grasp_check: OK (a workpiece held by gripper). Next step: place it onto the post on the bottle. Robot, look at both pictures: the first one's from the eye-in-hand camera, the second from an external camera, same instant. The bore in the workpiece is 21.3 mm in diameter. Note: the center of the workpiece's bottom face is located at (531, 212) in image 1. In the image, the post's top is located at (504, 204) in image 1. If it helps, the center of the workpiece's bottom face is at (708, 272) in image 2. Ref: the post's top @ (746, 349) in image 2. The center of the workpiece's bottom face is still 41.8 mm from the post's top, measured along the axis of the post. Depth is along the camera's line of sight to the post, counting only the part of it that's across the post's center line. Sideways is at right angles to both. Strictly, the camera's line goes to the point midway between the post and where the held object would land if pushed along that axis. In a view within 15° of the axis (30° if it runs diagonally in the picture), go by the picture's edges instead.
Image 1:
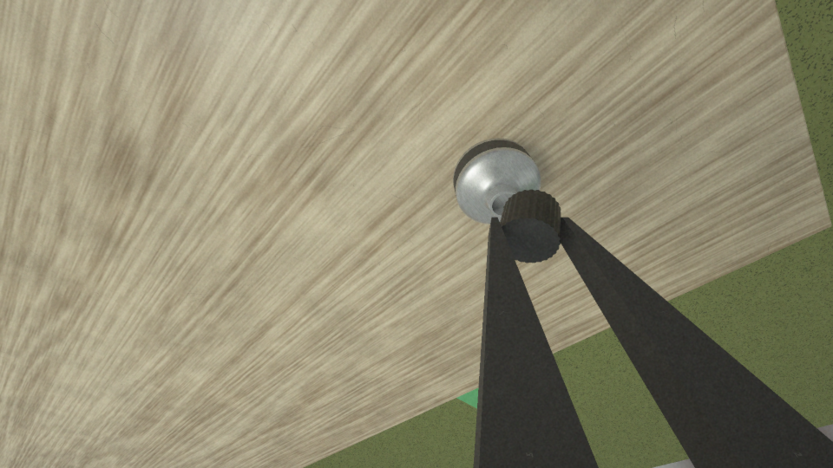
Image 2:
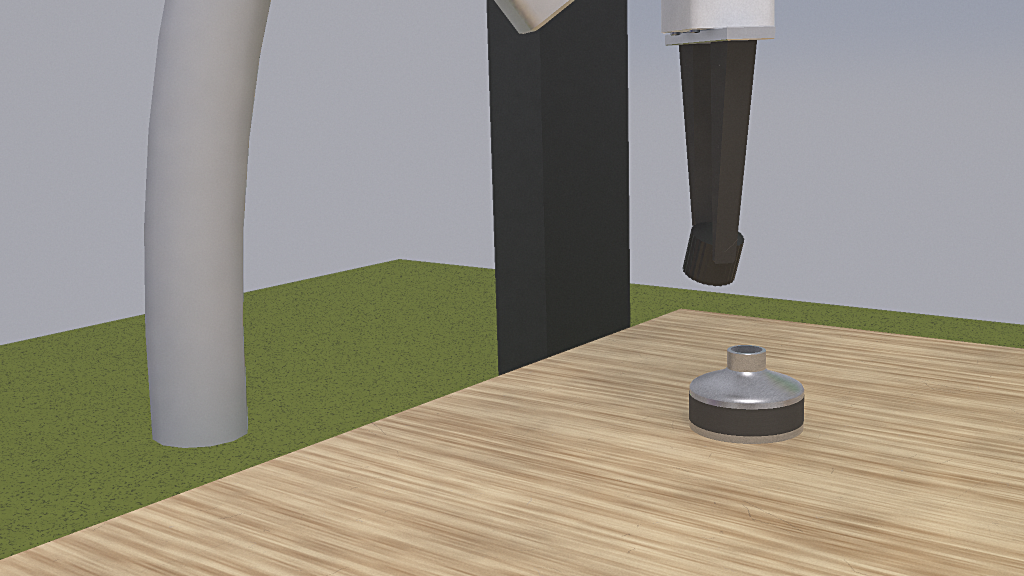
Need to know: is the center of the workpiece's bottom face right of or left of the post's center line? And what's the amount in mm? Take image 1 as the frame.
right, 10.9 mm
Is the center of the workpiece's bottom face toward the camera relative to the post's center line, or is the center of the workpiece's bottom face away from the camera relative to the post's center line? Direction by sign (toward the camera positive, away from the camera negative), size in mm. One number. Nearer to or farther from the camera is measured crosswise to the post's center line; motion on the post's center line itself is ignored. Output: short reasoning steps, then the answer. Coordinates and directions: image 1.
Image 1: leading end at (531, 212), post at (504, 204)
Image 2: leading end at (708, 272), post at (746, 349)
Let g be the gap along the axis, d the offset away from image 1's camera, and s the offset to the right in image 1
s ≈ 10.9 mm
In image 1 it looks 8.8 mm out along the axis: 0.57 g + 0.82 d - 0.04 s = 8.8
In image 2 it looks 38.9 mm out along the axis: 0.97 g + 0.19 d + 0.15 s = 38.9
Solving: g = 41.9 mm, d = -17.9 mm
Final answer: 17.9
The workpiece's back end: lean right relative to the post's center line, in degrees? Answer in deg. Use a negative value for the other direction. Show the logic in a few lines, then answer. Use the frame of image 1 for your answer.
Leading end at (531, 212)
20 mm back along its center line: (527, 238)
If it were straight, that would be at (544, 236)
The difference has a component of 16.1 px left
At about 2.33 px/mm, that's 16.1 / 2.33 = 6.9 mm
Its back end leans asin(6.9 / 20) = 20° that way, so its leading end points right
Final answer: -20
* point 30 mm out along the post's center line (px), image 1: (516, 231)
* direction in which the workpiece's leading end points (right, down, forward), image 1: [0.34, -0.64, 0.69]
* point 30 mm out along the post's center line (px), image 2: (747, 293)
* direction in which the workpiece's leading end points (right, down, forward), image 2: [-0.12, 0.86, 0.50]
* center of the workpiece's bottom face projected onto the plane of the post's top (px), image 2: (708, 351)
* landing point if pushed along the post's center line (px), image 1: (510, 175)
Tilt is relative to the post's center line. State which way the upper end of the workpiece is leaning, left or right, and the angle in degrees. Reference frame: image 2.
Right, 12 degrees
